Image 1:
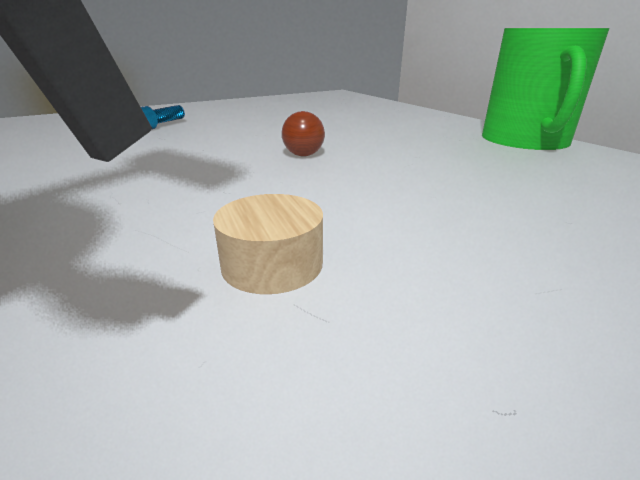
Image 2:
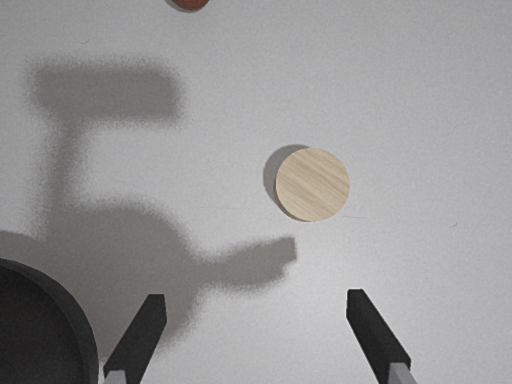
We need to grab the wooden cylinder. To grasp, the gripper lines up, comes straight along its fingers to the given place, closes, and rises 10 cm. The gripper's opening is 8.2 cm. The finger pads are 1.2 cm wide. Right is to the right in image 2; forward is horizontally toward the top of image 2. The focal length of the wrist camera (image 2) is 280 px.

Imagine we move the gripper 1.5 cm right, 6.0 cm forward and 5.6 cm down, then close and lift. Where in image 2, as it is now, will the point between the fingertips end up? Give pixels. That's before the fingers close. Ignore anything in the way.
(278, 190)

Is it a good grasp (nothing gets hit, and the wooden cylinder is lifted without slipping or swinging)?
No.

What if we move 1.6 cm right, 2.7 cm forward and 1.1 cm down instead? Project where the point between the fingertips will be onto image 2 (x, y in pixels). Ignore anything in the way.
(287, 243)

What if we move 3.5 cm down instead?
(256, 288)
